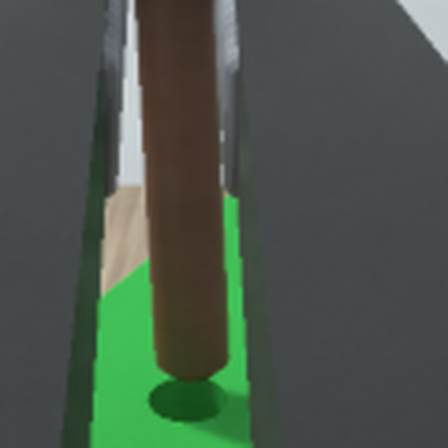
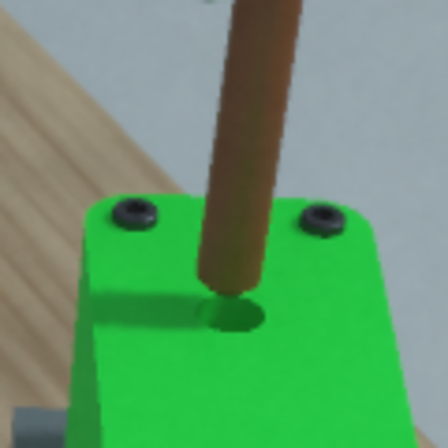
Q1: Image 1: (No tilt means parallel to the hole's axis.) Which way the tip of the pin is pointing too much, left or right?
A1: It points too much to the right.
